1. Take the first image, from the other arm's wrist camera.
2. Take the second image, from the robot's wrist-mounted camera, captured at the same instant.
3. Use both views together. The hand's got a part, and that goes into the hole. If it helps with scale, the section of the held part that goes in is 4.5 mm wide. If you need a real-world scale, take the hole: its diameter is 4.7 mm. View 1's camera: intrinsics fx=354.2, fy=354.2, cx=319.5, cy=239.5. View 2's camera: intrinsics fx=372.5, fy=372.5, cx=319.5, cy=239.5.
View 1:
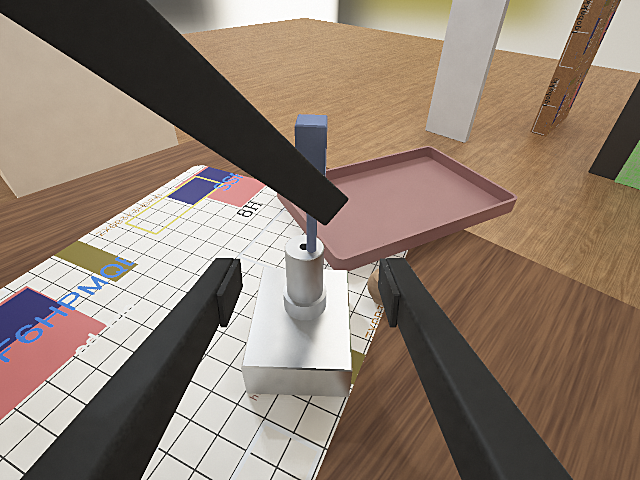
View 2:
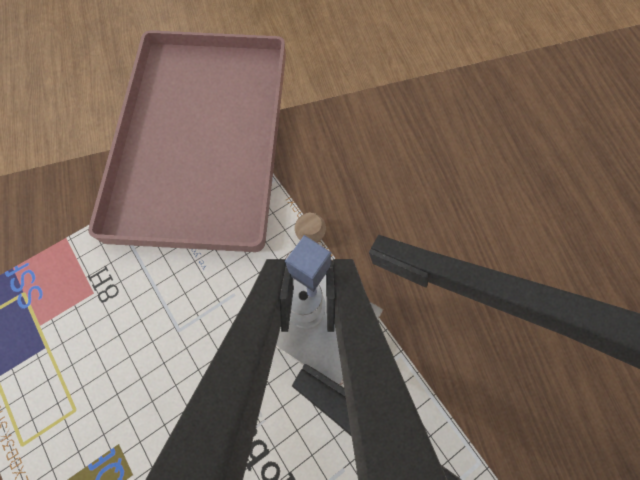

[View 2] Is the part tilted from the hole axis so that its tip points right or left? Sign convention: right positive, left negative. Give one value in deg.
0
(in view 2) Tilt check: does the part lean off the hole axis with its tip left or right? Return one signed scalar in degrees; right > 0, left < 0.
0
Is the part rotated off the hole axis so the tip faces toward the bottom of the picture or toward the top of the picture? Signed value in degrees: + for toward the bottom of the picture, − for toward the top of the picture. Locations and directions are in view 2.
0
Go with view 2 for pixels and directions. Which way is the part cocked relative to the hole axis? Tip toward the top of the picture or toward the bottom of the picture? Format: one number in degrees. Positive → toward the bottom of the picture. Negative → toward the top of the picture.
0
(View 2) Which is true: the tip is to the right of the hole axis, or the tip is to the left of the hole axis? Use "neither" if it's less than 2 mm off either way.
right
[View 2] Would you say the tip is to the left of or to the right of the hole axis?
right
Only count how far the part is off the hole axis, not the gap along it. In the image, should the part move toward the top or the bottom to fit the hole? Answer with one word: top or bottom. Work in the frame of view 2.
bottom
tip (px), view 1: [311, 250]
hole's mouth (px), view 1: [304, 246]
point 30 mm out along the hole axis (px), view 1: [303, 190]
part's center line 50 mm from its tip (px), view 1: [311, 147]
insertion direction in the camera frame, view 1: [-0.02, 0.77, 0.64]
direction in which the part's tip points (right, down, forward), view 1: [-0.01, 0.77, 0.63]
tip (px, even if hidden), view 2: [312, 292]
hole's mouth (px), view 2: [303, 295]
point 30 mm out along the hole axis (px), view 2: [300, 281]
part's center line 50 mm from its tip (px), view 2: [309, 264]
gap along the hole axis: 0.2 mm
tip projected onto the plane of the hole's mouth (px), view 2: [312, 292]
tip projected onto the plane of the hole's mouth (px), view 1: [311, 250]
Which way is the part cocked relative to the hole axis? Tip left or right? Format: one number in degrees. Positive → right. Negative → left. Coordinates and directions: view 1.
0
